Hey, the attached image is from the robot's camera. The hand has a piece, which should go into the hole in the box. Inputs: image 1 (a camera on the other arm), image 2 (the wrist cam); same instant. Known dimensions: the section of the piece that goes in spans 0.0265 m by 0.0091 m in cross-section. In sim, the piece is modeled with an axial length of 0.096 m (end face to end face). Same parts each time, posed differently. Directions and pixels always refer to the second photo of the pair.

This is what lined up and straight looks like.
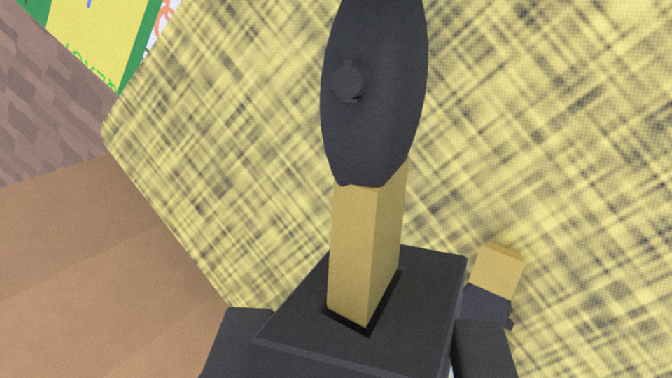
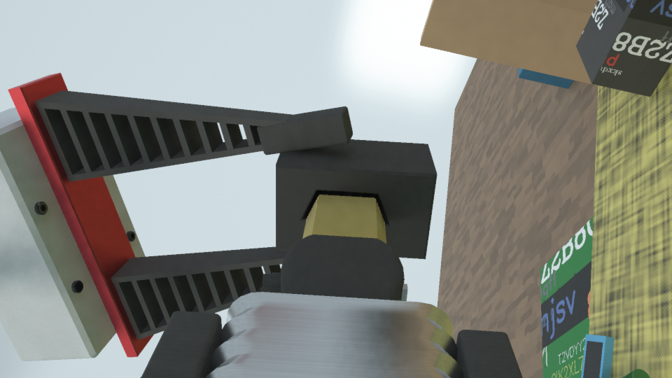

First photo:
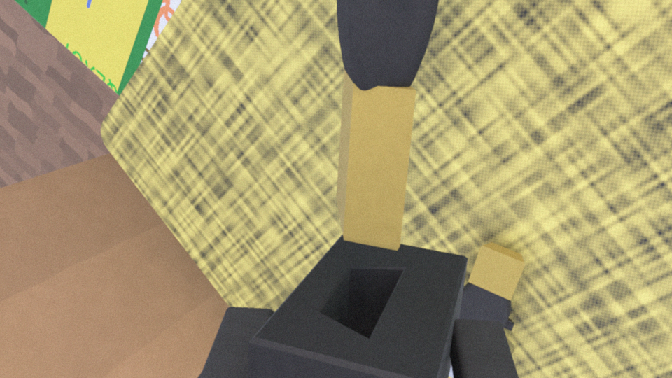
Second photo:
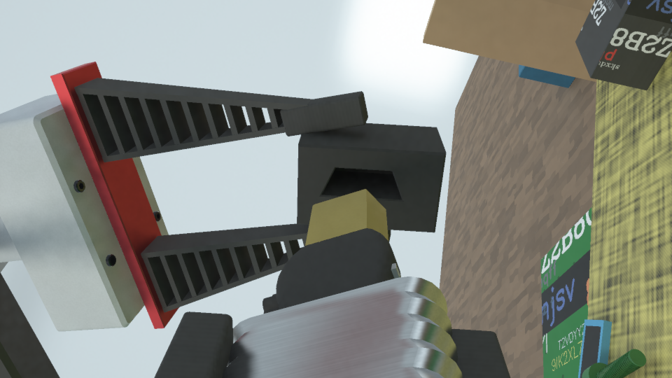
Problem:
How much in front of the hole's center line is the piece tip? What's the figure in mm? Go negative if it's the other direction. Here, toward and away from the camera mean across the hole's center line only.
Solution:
-0.5
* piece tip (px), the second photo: (344, 207)
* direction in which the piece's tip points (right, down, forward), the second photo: [0.04, -0.42, 0.91]
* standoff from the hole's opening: 18.4 mm

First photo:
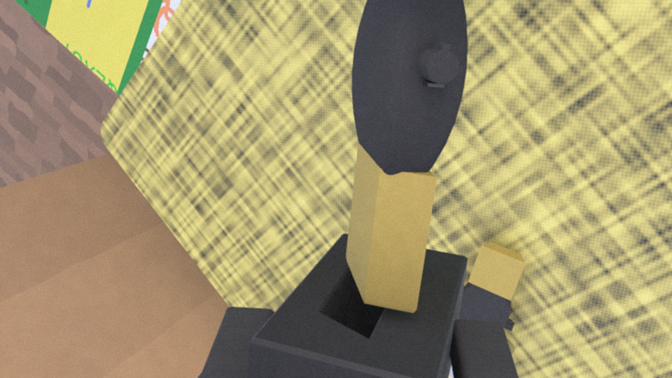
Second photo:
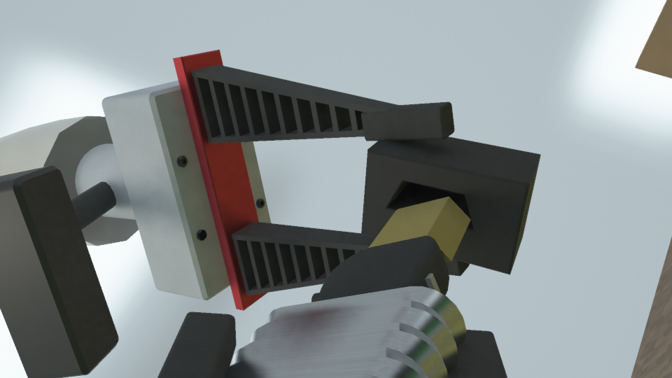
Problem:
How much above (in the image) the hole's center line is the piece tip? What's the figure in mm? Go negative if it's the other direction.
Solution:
-2.5
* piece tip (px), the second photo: (428, 214)
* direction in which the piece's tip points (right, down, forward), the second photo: [0.40, -0.39, 0.83]
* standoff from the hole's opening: 3.2 mm

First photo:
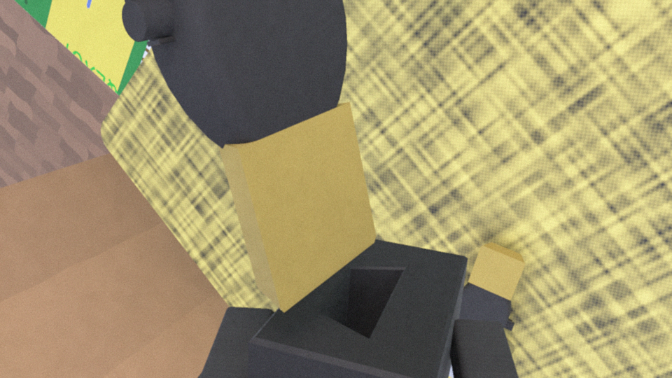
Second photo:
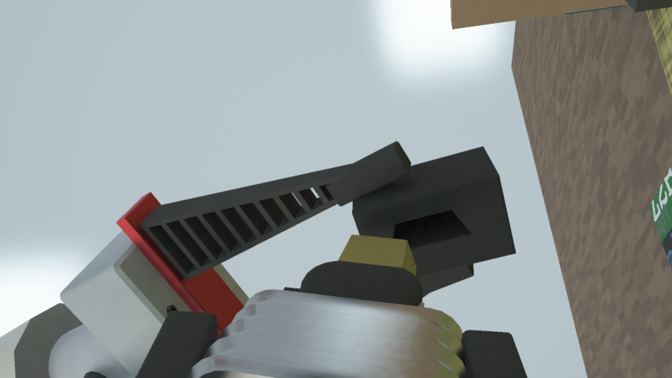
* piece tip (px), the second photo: (378, 249)
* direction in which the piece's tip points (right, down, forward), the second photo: [0.18, -0.21, 0.96]
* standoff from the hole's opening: 12.0 mm

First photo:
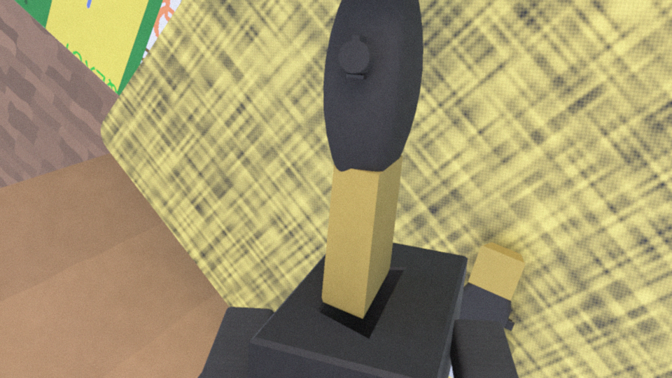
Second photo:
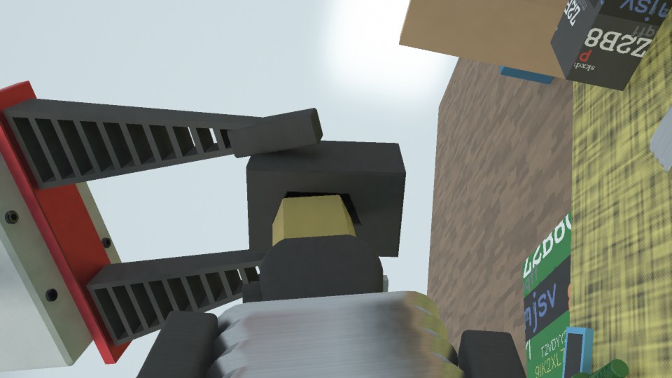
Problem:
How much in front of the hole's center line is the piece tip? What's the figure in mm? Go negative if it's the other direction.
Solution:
+0.7
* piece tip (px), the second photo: (311, 208)
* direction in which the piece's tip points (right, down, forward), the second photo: [-0.11, -0.42, 0.90]
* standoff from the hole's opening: 1.6 mm

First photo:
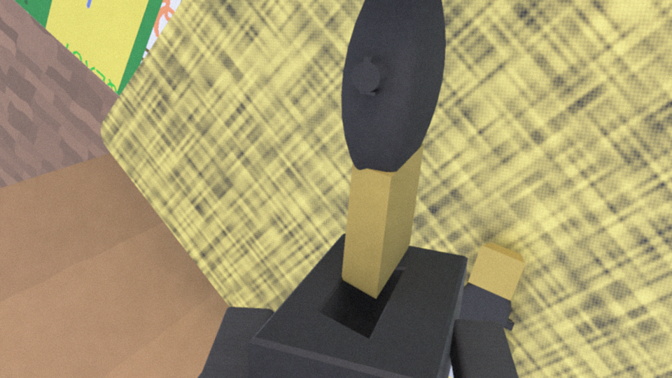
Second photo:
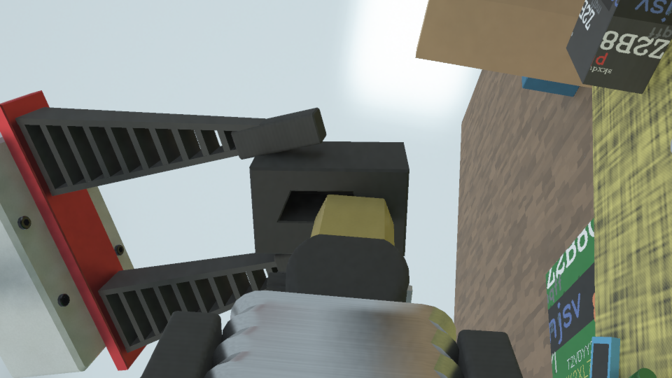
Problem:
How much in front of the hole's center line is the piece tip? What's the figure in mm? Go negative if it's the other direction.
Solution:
+1.3
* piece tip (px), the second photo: (355, 208)
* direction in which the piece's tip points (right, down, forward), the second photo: [0.08, -0.42, 0.90]
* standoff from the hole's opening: 0.8 mm
